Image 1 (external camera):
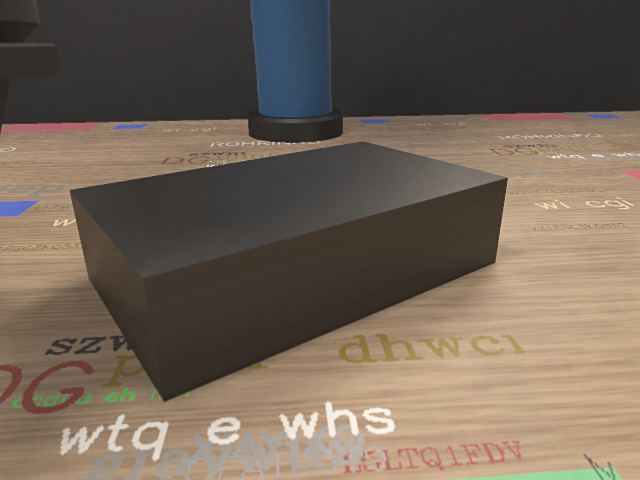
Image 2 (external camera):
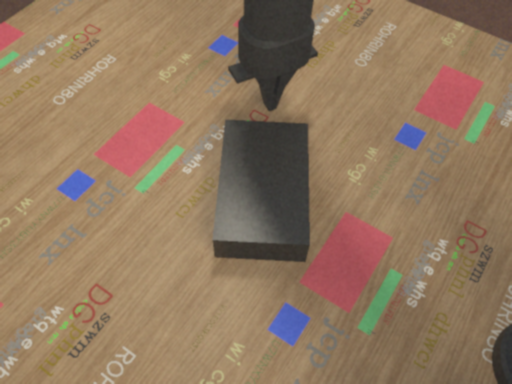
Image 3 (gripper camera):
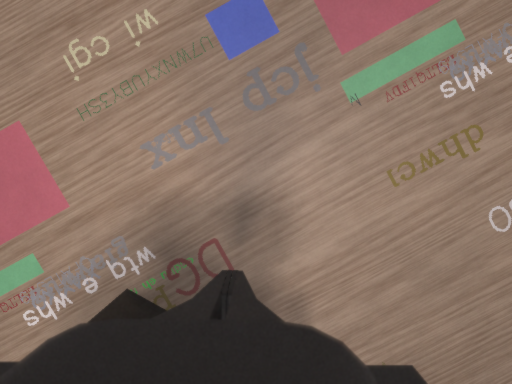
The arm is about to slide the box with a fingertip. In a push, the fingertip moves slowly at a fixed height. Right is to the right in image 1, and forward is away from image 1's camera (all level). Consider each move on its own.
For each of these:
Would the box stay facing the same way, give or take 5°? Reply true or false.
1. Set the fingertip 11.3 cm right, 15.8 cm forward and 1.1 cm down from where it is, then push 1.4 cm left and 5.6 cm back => false
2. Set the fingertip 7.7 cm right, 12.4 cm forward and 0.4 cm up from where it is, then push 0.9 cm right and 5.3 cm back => true
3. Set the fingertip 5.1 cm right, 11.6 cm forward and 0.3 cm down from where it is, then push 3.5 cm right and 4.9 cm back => true
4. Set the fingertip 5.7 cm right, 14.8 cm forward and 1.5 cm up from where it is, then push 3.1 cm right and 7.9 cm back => true
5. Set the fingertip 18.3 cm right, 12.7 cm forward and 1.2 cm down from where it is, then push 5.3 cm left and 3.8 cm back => true
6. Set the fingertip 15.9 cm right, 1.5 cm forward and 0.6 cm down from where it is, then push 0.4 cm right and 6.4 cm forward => false
